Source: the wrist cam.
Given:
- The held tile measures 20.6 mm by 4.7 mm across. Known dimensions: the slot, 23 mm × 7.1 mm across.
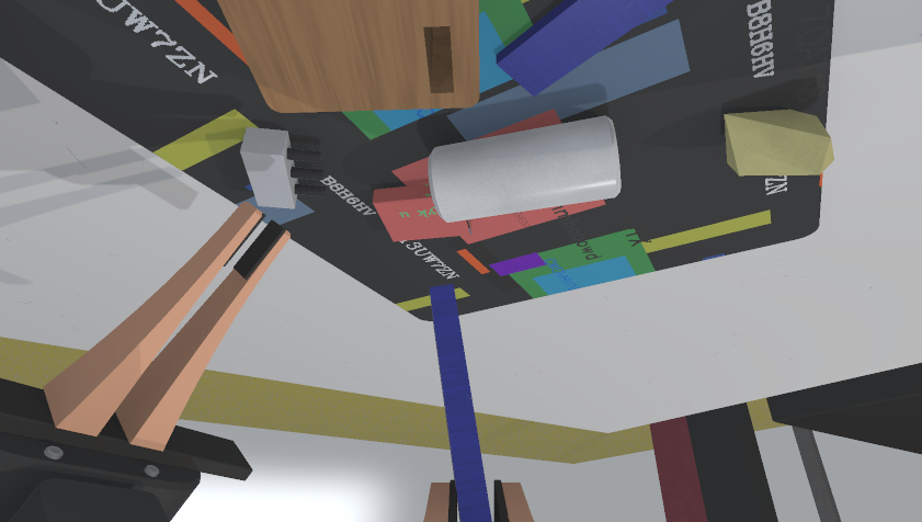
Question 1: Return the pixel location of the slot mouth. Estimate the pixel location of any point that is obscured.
[439, 62]
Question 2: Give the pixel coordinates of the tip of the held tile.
[442, 307]
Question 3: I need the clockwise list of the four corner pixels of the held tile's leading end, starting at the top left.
[429, 286], [453, 283], [454, 324], [433, 327]
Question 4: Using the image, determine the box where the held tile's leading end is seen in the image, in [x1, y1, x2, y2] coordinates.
[429, 283, 454, 327]
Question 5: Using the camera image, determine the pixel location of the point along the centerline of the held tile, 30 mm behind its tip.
[464, 455]
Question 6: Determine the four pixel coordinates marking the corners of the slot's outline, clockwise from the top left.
[423, 27], [449, 26], [454, 92], [430, 93]
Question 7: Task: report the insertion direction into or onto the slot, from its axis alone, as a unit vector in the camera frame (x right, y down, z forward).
[0.00, -0.87, 0.49]
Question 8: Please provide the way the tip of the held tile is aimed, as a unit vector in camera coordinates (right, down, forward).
[-0.15, -0.86, 0.49]
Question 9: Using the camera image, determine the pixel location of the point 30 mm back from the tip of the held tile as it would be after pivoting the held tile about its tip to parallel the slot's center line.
[440, 457]
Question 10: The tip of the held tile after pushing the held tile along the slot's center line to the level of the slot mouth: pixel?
[447, 56]
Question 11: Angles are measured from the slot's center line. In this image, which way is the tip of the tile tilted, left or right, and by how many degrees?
Left, 9 degrees
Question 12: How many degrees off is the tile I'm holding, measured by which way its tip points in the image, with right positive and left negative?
-9°
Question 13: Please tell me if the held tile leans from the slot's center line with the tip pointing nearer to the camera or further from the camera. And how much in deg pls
Further, 1°
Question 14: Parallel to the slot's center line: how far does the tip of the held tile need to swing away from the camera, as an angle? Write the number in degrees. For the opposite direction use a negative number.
-1
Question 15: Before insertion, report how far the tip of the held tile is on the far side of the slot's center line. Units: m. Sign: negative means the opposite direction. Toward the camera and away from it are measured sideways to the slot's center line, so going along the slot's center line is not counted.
-0.0019
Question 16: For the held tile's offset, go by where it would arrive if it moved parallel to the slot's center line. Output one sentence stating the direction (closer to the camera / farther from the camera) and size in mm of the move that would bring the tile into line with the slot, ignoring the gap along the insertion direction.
Move it 1.9 mm farther from the camera.
